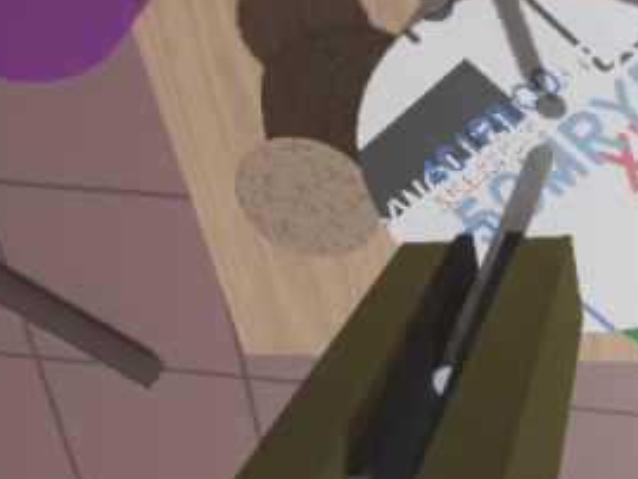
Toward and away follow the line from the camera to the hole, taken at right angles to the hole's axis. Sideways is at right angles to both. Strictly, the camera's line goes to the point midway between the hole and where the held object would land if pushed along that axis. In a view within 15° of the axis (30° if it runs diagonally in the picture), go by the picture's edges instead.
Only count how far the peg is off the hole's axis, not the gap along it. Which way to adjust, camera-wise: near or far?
Near.

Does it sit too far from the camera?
Yes.

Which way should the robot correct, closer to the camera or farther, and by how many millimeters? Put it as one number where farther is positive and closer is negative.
-2.5 mm

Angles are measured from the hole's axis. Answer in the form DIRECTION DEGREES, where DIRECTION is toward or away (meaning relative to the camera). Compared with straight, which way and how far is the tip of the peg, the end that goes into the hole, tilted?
away 7

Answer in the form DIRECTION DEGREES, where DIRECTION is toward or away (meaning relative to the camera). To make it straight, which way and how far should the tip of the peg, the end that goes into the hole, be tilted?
toward 7

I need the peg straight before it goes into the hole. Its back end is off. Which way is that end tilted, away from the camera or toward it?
Toward the camera.

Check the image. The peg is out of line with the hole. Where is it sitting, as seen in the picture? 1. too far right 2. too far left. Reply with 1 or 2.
1

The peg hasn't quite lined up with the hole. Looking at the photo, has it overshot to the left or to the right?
It has overshot to the right.
